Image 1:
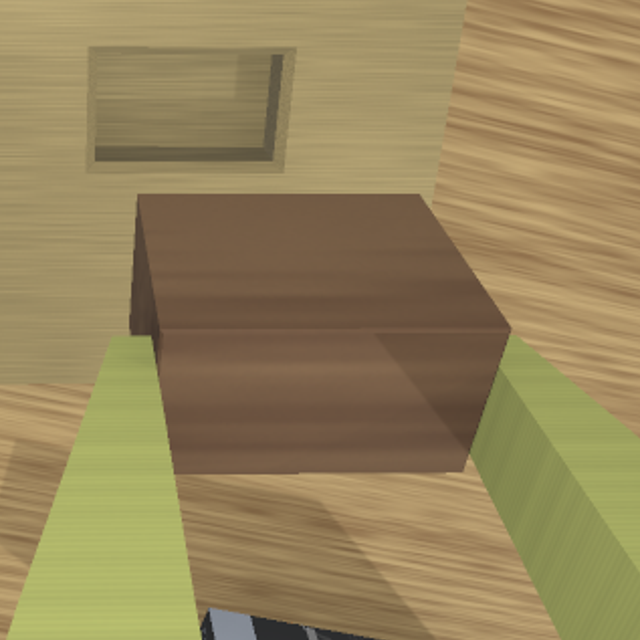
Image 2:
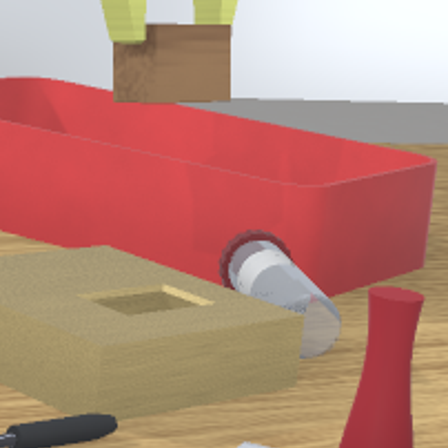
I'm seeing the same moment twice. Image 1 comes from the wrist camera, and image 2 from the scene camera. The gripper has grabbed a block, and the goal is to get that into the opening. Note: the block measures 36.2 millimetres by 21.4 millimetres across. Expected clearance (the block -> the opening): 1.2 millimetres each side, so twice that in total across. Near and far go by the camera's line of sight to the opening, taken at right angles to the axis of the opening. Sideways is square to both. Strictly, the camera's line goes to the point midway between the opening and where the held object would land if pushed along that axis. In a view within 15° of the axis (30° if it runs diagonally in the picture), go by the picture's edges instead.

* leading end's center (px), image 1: (267, 260)
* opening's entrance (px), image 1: (188, 112)
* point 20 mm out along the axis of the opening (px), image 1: (204, 145)
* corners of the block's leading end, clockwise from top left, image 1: (136, 192), (418, 192), (386, 322), (128, 322)
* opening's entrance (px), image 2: (146, 299)
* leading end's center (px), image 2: (172, 101)
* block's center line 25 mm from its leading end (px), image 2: (172, 28)
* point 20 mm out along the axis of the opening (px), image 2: (152, 243)
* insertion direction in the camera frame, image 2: [-0.11, 0.99, 0.11]
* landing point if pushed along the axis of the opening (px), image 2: (150, 300)
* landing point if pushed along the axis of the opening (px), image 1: (188, 103)

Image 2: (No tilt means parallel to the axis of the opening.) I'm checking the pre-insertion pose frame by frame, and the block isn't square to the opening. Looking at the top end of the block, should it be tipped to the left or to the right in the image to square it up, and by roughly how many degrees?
To the right, about 6°

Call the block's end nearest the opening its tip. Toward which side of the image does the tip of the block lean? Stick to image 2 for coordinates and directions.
Right

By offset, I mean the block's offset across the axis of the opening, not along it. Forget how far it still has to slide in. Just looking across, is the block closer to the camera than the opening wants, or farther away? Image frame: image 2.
closer

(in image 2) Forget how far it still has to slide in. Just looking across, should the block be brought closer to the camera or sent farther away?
farther away

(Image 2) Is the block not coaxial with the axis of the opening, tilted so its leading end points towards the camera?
yes

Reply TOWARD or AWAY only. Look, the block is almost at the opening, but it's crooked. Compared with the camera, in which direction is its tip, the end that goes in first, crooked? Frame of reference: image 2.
TOWARD
